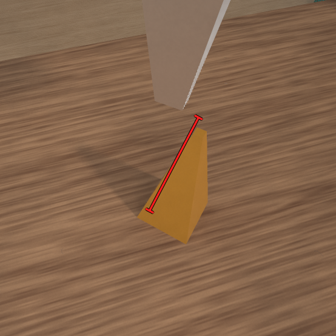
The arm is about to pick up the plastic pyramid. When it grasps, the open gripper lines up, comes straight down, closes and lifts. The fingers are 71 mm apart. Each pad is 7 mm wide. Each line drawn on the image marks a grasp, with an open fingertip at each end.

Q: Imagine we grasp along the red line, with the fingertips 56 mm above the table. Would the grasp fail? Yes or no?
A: No
